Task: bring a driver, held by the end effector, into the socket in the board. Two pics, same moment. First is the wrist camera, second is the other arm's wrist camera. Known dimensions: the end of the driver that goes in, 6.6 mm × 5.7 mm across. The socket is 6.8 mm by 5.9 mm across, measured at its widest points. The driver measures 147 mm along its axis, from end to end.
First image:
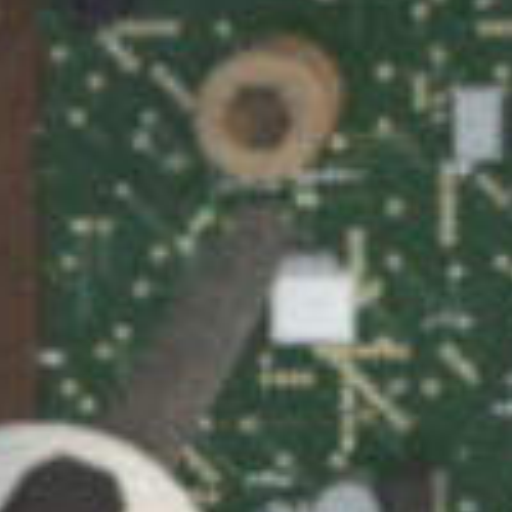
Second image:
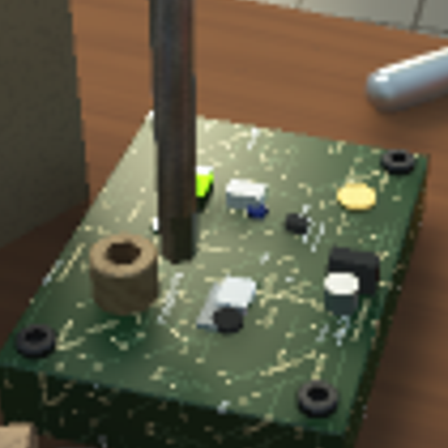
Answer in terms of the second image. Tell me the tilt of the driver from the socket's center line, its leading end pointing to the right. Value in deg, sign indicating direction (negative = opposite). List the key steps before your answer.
Leading end at (179, 254)
30 mm back along its center line: (174, 100)
If it were straight, that would be at (172, 104)
The difference has a component of 2.1 px to the right
At about 6.57 px/mm, that's 2.1 / 6.57 = 0.3 mm
Its back end leans asin(0.3 / 30) = 1° that way, so its leading end points to the left
Final answer: -1
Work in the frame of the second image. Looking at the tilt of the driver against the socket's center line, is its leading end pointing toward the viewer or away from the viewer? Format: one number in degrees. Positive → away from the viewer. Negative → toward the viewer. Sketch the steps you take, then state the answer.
Leading end at (179, 254)
30 mm back along its center line: (174, 100)
If it were straight, that would be at (172, 104)
The difference has a component of 3.7 px away from the viewer
At about 3.61 px/mm, that's 3.7 / 3.61 = 1.0 mm
Its back end leans asin(1.0 / 30) = 2° that way, so its leading end points toward the viewer
Final answer: -2
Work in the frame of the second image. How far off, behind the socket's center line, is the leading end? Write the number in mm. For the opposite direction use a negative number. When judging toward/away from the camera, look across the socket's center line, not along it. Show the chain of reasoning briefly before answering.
The second image: leading end at (179, 254), socket at (122, 253)
The first image: leading end at (260, 236), socket at (258, 118)
Let g be the gap along the axis, d the offset away from the second image's camera, and s the offset to the right in the second image
s ≈ 9.4 mm
In the second image it looks -1.0 mm out along the axis: 0.77 g + 0.64 d - 0.02 s = -1.0
In the first image it looks 7.4 mm out along the axis: 0.29 g - 0.85 d + 0.44 s = 7.4
Solving: g = 1.7 mm, d = -3.3 mm
Final answer: -3.3
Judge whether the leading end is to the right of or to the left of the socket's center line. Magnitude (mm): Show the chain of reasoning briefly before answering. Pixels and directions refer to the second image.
Leading end at (179, 254), socket at (122, 253)
Gap along the axis ≈ 1.7 mm
Pushed straight in, it lands at (179, 262)
Its miss has a component of 56.2 px to the right
Scale that way ≈ 5.96 px/mm
Offset = 56.2 / 5.96 = 9.4 mm
Final answer: 9.4 mm right
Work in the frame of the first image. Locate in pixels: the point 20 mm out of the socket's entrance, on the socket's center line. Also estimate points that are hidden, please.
(209, 176)
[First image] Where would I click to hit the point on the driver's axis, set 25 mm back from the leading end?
(208, 322)
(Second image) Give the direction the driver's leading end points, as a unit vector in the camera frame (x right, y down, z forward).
[-0.03, 0.79, 0.61]
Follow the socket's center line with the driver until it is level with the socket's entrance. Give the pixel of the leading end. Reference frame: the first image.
(263, 231)
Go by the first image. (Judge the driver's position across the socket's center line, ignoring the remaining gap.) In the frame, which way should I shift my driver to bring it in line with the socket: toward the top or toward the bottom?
top
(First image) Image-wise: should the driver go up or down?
Up
